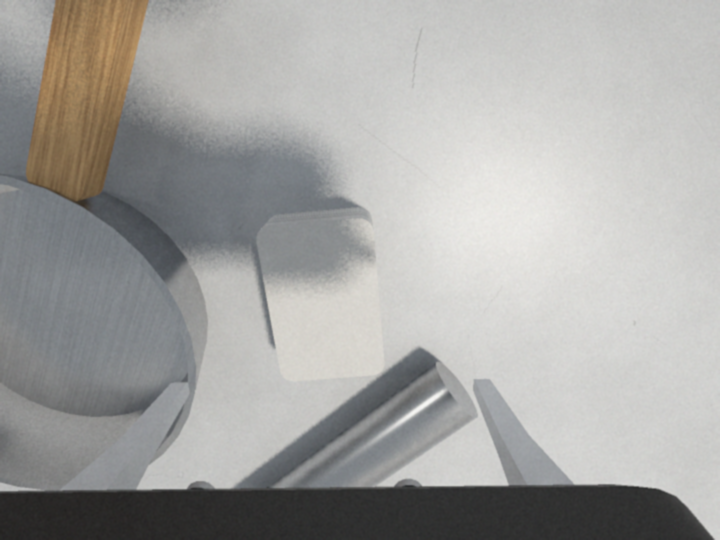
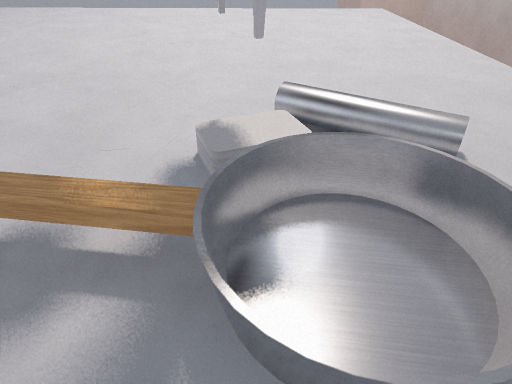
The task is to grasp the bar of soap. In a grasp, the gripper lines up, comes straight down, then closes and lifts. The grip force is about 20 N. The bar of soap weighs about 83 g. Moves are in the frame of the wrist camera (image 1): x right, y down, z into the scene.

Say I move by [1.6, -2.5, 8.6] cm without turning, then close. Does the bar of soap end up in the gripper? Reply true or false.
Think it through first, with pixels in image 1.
Open fingertips: [289, 291] and [458, 289]
Their height above the table: 1.0 cm
Way in: a finger hits the bar of soap at [277, 306].
Answer: false

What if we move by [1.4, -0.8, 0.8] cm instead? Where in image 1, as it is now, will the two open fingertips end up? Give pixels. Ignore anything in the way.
[243, 355] and [510, 352]

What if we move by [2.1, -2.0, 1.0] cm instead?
[264, 318] and [528, 314]

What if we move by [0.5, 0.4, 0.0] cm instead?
[206, 401] and [491, 398]

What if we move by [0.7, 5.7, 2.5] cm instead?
[237, 525] and [474, 522]
